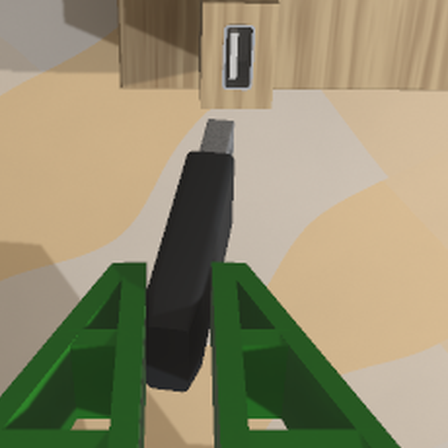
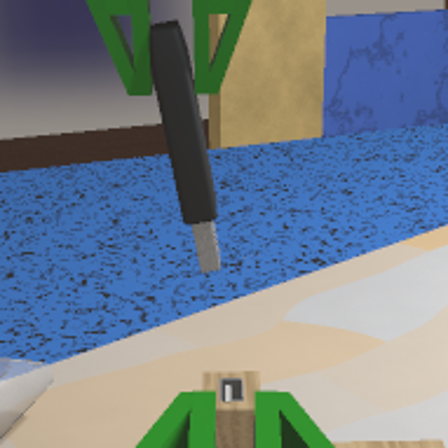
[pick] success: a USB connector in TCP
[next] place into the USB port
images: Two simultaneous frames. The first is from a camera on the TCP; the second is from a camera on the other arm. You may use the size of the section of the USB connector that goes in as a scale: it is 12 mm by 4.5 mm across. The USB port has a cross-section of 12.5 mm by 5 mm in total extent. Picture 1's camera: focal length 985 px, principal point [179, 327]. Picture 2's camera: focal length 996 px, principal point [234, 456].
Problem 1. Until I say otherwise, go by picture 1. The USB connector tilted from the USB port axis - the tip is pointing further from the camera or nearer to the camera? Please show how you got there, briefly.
If it were straight, the USB connector would be seen about 30° from end-on
It's seen about 33° from end-on
Its rear end leans 33 - 30 = 3° further from the camera, so its tip points nearer to the camera
Final answer: nearer
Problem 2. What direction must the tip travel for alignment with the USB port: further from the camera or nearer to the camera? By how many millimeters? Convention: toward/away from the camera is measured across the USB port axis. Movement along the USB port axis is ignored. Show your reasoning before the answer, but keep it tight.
Picture 1: tip at [220, 149], USB port at [238, 58]
Picture 2: tip at [210, 262], USB port at [231, 389]
Let g be the gap along the axis, d the offset away from picture 1's camera, and s the offset to the right in picture 1
s ≈ -4.7 mm
In picture 1 it looks 14.7 mm out along the axis: 0.42 g + 0.91 d + 0.03 s = 14.7
In picture 2 it looks 29.7 mm out along the axis: 0.9 g - 0.43 d + 0.06 s = 29.7
Solving: g = 33.7 mm, d = 0.8 mm
Final answer: nearer, 0.8 mm
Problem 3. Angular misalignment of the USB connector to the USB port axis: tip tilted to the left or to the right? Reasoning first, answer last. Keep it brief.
Tip at [220, 149]
50 mm back along its center line: [169, 350]
If it were straight, that would be at [232, 340]
The difference has a component of 64.2 px to the left
At about 7.49 px/mm, that's 64.2 / 7.49 = 8.6 mm
Its rear end leans asin(8.6 / 50) = 10° that way, so its tip points to the right
Final answer: right
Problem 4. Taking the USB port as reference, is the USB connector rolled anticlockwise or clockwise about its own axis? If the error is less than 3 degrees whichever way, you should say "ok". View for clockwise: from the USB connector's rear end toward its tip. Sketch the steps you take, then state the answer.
Across its tip, its midline runs from [207, 148] to [233, 150]
Matched to the USB port, that would run from [207, 148] to [233, 151]
So it's rolled about 0°
Final answer: ok
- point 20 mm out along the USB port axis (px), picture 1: [243, 106]
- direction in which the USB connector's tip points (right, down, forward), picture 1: [0.17, -0.67, 0.72]
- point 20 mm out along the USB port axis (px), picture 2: [230, 314]
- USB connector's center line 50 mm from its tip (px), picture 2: [165, 35]
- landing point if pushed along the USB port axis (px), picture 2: [213, 392]
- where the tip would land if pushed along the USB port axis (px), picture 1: [214, 63]
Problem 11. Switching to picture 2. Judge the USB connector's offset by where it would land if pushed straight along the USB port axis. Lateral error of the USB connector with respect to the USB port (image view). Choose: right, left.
Left
